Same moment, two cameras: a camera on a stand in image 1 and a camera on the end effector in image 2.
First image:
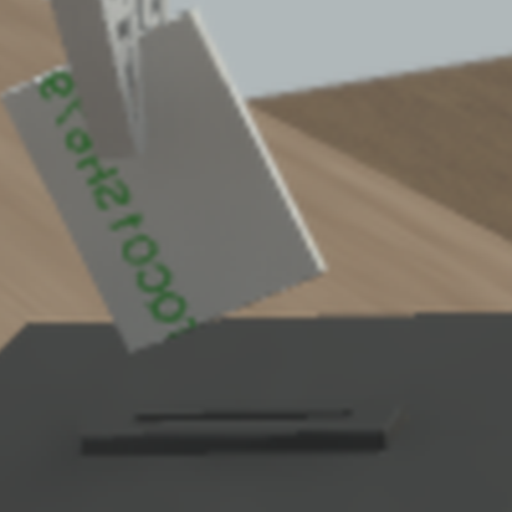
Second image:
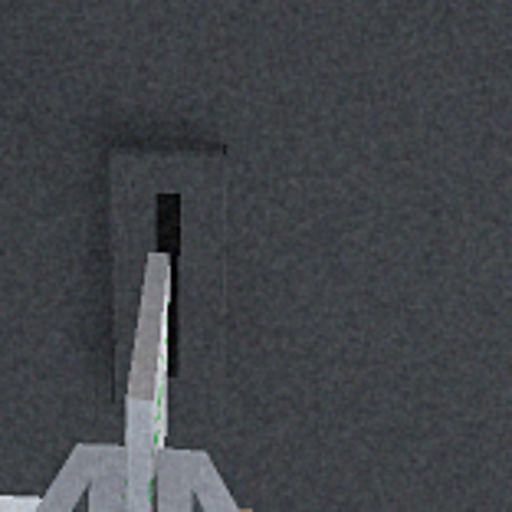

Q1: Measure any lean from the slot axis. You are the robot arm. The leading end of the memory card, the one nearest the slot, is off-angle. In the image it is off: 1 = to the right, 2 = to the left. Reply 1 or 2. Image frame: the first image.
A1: 1

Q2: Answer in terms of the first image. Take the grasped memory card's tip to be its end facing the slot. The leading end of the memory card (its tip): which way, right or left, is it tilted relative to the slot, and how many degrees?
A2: Right, 21°

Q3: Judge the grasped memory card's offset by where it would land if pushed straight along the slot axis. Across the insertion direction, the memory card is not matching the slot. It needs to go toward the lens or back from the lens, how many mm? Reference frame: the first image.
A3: Back from the lens, 1.0 mm.

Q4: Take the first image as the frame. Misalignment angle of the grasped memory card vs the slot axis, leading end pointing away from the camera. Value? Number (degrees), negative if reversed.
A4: -4

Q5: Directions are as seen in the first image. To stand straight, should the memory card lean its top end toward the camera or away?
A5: toward
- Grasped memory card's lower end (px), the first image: (228, 312)
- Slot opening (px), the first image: (241, 416)
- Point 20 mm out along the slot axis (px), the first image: (224, 240)
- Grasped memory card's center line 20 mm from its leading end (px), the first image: (146, 149)
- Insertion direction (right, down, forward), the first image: [0.11, 0.97, 0.23]
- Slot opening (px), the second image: (167, 287)
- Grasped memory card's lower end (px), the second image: (156, 374)
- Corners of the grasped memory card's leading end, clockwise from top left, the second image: (148, 251), (169, 253), (163, 498), (142, 495)
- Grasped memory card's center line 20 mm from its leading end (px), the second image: (144, 479)
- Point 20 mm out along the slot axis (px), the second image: (166, 440)
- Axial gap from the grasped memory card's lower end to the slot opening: 12.2 mm
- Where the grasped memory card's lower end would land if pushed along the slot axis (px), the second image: (157, 286)
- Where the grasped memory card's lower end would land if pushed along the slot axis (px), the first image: (238, 419)
